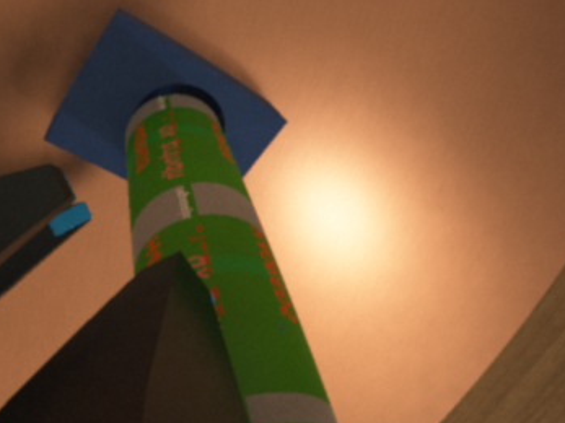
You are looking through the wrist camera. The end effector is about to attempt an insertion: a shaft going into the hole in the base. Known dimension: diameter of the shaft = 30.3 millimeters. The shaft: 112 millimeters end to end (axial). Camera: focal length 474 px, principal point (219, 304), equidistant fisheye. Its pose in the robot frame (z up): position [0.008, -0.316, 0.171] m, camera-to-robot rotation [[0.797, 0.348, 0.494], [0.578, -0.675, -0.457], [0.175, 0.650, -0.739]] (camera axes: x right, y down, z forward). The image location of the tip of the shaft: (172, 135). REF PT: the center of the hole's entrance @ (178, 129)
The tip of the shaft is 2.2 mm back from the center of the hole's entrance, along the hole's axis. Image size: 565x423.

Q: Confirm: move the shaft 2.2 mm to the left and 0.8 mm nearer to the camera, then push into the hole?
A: Not yet. That move goes the wrong way. Swing the shaft's back end 6.4° nearer to the camera, pivoting on its tip. Shift the shaft 2.2 mm to the right and 0.8 mm nearer to the camera. Then guide it straight in.
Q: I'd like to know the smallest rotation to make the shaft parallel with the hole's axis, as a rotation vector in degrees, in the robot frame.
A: [-5, -4, 0]
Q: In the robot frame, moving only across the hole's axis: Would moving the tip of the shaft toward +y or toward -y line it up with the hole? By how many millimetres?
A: +y, 2.2 mm
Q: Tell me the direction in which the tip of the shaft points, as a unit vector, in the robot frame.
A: [-0.07, 0.08, -0.99]
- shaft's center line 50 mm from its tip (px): (194, 230)
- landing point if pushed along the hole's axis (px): (171, 133)
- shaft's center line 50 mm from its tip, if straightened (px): (192, 211)
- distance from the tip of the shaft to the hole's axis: 2.3 mm
